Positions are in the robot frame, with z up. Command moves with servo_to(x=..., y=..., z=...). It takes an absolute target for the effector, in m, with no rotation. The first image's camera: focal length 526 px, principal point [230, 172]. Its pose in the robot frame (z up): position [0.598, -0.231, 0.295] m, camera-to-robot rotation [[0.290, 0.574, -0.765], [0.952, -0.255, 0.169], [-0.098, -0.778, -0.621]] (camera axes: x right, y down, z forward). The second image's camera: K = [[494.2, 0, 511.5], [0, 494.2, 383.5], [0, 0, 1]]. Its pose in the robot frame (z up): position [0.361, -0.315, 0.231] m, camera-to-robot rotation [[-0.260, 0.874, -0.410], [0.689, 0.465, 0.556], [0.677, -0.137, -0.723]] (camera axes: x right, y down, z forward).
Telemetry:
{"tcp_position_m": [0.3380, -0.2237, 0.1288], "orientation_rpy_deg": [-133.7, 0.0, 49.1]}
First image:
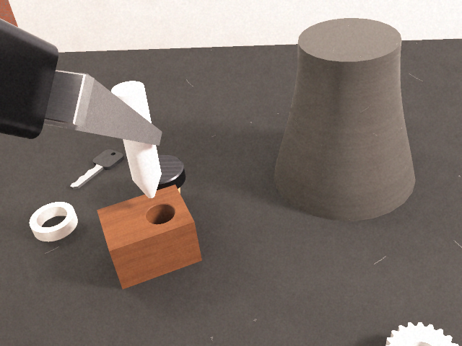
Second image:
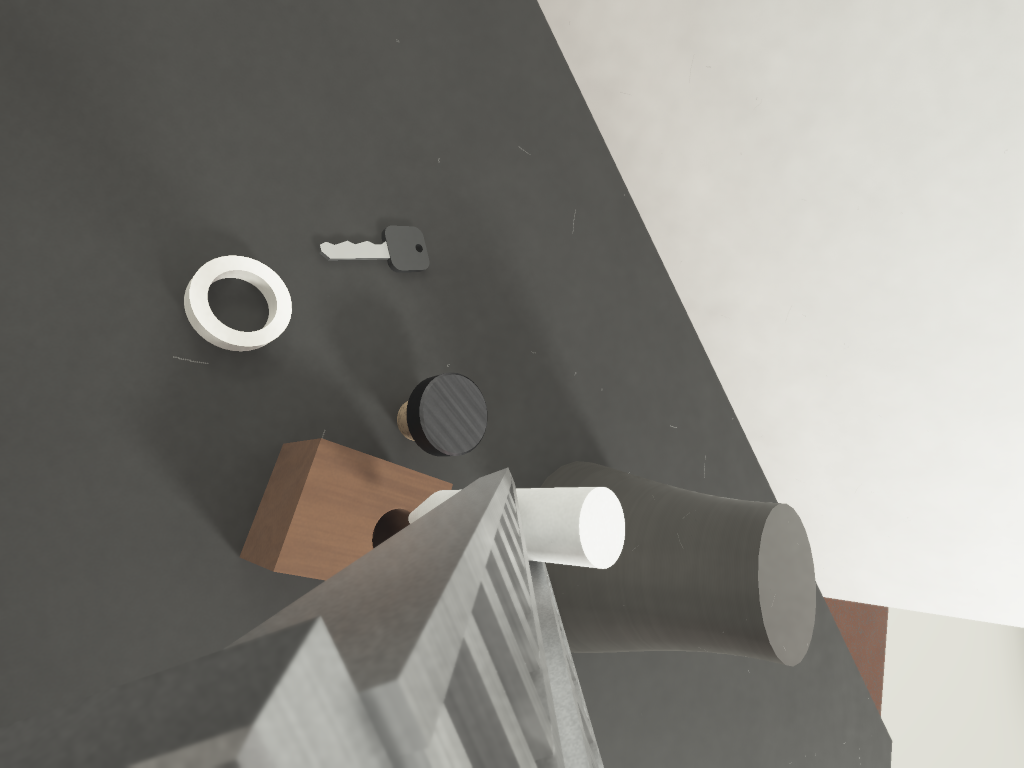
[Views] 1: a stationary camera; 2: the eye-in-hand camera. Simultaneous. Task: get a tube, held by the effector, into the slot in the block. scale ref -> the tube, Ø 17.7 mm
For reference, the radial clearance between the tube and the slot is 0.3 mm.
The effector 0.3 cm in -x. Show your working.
Now at [0.3380, -0.2237, 0.1288]
Move by [-0.0030, 0.0000, 0.0000]
x: 0.3380 - 0.0030 = 0.3350
y: -0.2237 + 0.0000 = -0.2237
z: 0.1288 + 0.0000 = 0.1288
Answer: servo_to(x=0.3350, y=-0.2237, z=0.1288)

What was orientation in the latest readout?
[-133.7, 0.0, 49.1]

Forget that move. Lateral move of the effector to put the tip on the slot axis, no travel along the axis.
servo_to(x=0.3441, y=-0.2211, z=0.1288)
